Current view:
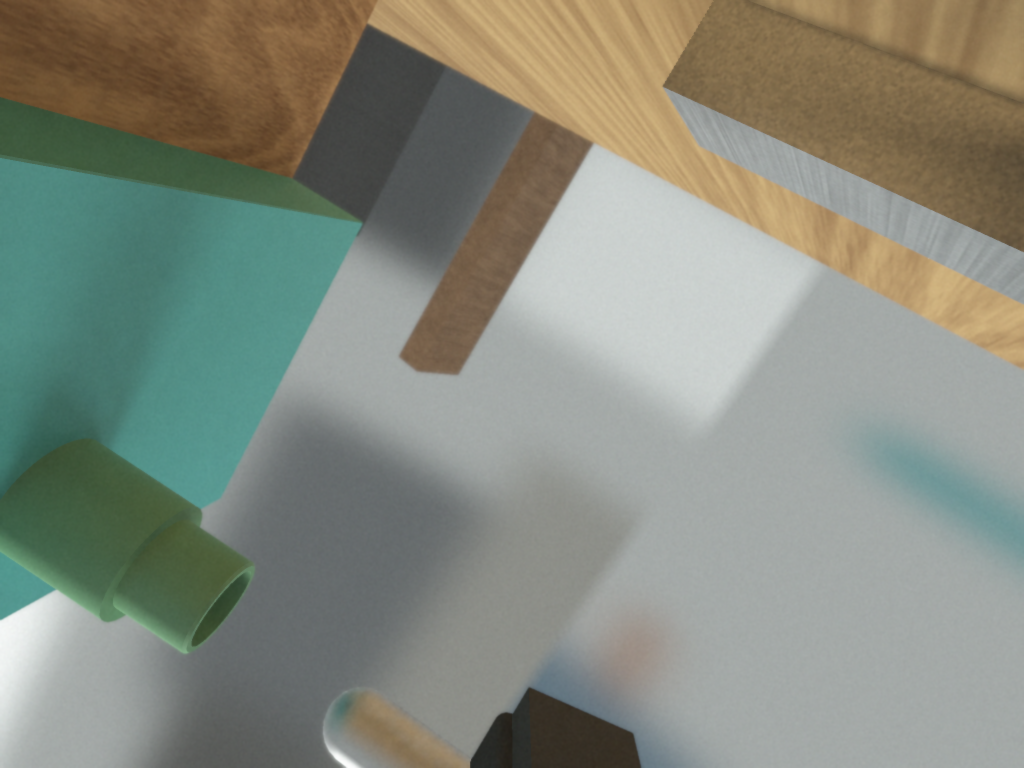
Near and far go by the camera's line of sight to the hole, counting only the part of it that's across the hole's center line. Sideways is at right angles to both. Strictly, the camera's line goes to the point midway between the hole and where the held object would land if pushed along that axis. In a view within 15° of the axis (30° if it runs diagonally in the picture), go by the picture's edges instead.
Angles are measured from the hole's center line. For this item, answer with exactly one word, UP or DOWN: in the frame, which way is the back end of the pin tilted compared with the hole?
DOWN
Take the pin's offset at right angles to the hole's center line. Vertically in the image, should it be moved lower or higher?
Higher
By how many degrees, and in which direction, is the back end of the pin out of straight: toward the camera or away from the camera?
8°, toward the camera
